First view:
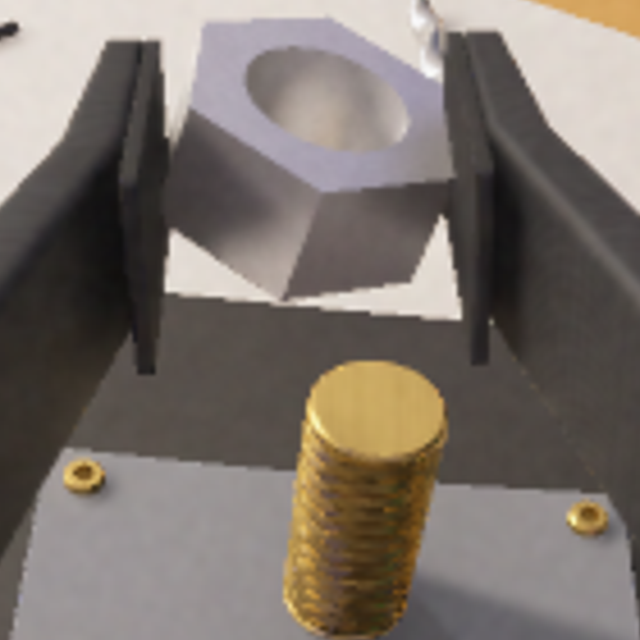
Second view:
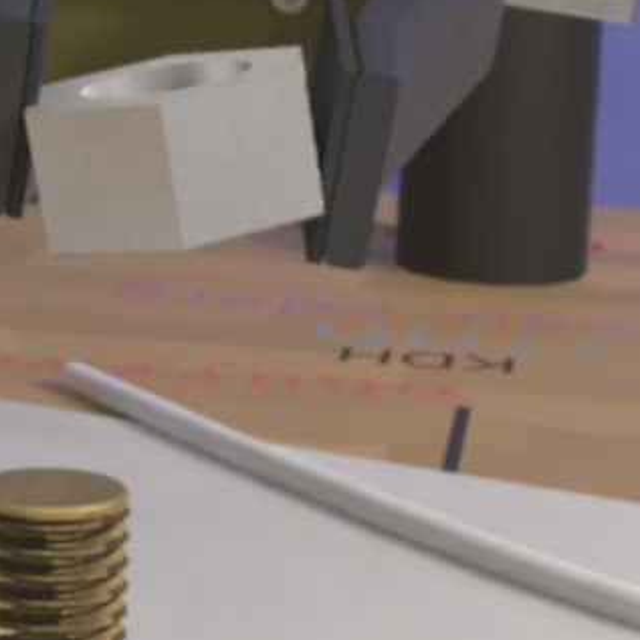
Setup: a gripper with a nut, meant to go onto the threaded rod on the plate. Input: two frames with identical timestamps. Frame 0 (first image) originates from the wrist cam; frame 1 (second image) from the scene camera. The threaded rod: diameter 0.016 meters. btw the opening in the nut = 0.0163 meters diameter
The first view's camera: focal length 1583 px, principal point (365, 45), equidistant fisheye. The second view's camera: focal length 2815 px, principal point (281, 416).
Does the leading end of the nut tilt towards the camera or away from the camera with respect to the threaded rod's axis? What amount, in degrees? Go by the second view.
away, 1°
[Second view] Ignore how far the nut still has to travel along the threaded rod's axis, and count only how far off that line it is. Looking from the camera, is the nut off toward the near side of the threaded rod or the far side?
Near side
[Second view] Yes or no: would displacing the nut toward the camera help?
No
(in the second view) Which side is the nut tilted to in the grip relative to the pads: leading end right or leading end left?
right
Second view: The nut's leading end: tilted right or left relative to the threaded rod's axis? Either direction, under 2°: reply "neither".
right
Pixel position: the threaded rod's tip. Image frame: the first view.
(378, 407)
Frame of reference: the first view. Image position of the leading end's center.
(286, 205)
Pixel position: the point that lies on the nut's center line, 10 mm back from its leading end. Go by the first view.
(315, 127)
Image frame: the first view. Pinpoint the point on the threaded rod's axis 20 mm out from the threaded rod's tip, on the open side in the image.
(402, 273)
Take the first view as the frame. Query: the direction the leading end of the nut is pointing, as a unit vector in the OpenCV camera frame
[-0.31, 0.81, 0.50]
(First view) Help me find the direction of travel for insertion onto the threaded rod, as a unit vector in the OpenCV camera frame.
[-0.12, 0.83, 0.55]
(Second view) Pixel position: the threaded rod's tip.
(50, 487)
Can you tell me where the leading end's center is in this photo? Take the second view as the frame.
(189, 219)
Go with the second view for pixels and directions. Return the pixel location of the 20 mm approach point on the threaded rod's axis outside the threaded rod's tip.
(56, 285)
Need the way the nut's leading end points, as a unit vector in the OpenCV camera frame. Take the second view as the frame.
[0.15, 0.95, 0.27]
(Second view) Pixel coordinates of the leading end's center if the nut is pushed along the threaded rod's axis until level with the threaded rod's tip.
(178, 494)
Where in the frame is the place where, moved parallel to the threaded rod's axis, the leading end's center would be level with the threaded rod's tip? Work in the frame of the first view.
(265, 393)
